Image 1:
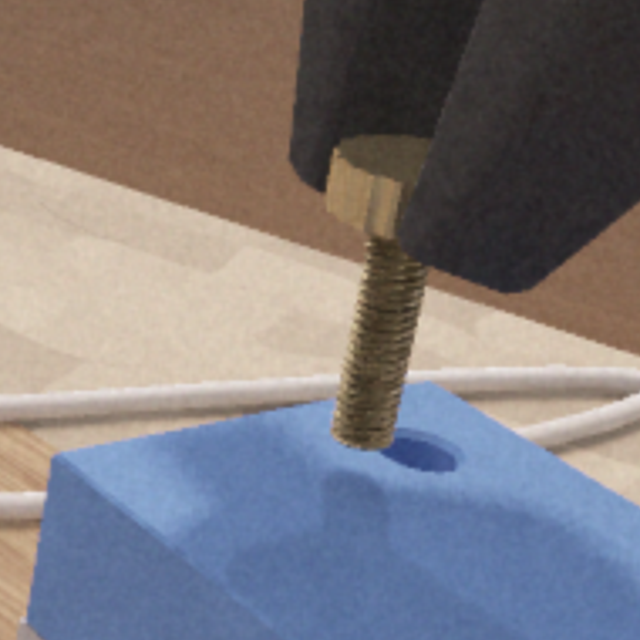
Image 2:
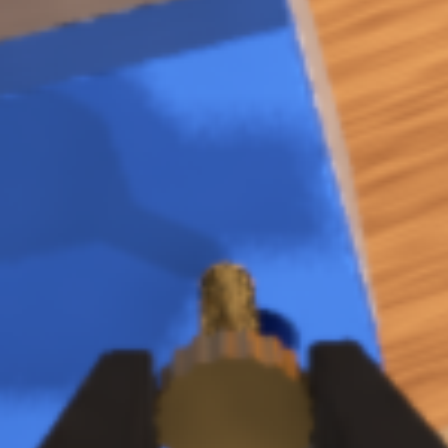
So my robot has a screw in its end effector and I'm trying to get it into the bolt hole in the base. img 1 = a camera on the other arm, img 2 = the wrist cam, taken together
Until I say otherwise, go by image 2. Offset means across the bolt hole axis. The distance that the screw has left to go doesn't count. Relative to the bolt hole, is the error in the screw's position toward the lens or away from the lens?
Toward the lens

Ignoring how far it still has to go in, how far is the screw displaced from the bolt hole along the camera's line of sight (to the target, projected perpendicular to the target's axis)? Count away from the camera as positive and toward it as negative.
-7.9 mm

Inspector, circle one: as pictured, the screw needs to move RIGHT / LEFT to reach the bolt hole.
Right

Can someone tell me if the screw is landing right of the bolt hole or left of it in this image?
It's landing left of it.

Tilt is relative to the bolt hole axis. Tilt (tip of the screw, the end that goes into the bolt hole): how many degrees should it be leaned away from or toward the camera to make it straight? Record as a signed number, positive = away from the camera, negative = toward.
-2.1°
